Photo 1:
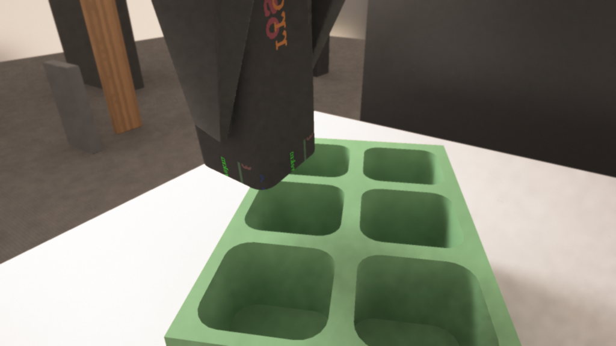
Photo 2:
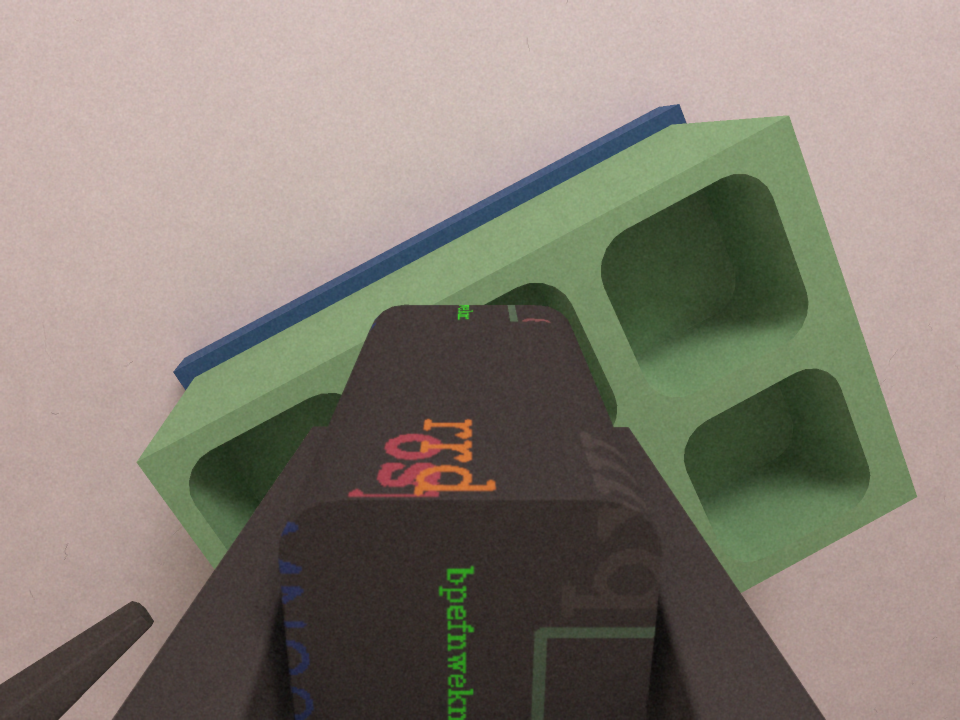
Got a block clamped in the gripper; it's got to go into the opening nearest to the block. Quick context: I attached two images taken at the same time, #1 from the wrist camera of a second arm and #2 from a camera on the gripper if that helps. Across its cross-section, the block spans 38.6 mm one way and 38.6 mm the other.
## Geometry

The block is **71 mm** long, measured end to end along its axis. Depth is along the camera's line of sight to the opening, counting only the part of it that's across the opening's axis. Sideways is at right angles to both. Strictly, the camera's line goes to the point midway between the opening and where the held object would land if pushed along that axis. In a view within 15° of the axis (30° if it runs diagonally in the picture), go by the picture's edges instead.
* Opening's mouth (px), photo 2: (510, 395)
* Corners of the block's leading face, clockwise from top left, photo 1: (197, 162), (256, 124), (320, 147), (265, 194)
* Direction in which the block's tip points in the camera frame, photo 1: [0.03, 0.79, 0.61]

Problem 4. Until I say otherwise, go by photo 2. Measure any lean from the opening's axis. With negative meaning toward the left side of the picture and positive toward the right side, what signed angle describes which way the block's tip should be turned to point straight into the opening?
-10°
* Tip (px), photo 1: (260, 155)
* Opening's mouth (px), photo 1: (297, 205)
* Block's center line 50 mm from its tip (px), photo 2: (470, 547)
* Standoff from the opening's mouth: 3.0 cm
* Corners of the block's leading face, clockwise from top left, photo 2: (367, 304), (575, 305), (566, 489), (375, 489)

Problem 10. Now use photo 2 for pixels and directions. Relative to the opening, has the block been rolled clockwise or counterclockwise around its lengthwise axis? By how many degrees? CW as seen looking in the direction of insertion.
Clockwise, 27°

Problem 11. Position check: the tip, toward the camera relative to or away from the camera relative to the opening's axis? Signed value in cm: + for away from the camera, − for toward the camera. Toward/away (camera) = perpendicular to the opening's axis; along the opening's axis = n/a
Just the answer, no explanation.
-1.5

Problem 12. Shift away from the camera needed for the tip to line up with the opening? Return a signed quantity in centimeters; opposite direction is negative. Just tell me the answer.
+1.5
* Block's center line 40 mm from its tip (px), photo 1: (248, 68)
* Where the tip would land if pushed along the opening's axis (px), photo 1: (264, 212)
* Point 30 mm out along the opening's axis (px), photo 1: (296, 150)
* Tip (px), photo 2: (471, 400)
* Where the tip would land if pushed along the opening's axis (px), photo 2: (451, 359)
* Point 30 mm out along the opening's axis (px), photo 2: (540, 441)

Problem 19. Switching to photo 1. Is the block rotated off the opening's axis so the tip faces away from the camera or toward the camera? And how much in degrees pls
Away, 9°

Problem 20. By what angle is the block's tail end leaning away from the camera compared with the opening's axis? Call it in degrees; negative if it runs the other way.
-9
